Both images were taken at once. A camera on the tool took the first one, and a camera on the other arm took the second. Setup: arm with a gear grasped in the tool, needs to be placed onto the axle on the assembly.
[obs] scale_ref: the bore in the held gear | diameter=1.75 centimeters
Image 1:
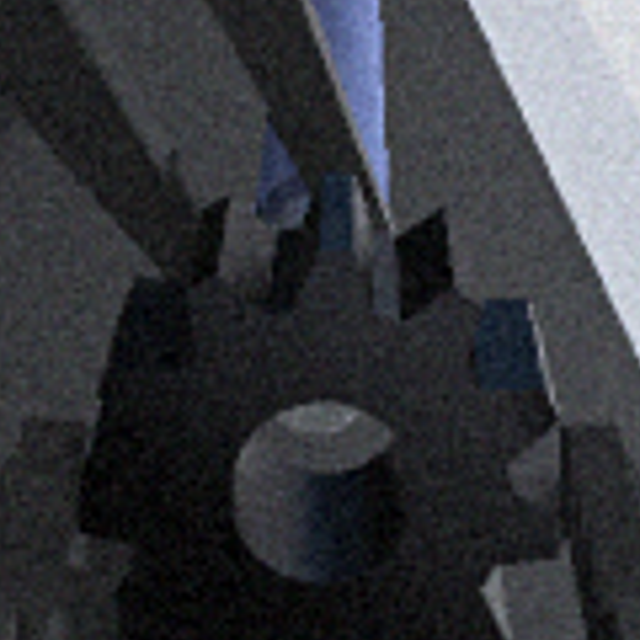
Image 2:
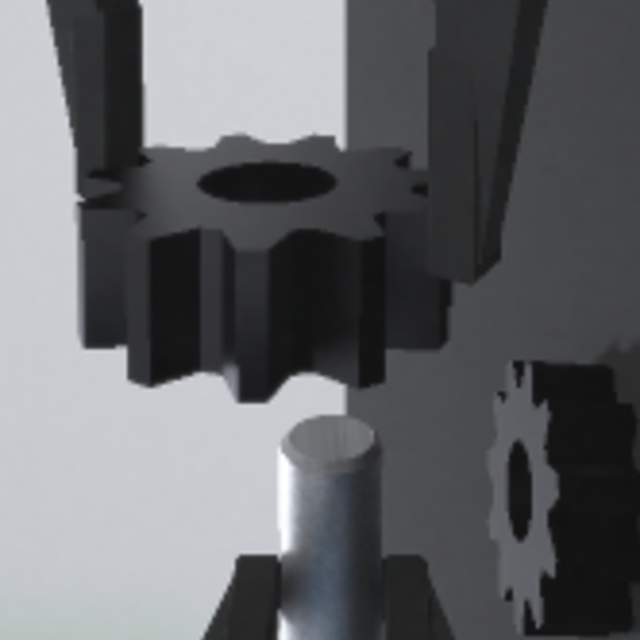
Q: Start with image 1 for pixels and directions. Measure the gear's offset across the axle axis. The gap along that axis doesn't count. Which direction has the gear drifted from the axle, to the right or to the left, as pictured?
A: It has drifted to the right.

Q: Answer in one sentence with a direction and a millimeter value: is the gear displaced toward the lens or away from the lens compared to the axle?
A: It is displaced 12.3 mm toward the lens.

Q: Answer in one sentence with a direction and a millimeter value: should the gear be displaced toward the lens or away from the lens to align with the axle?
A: It should be displaced 12.3 mm away from the lens.

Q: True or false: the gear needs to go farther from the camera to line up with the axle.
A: True
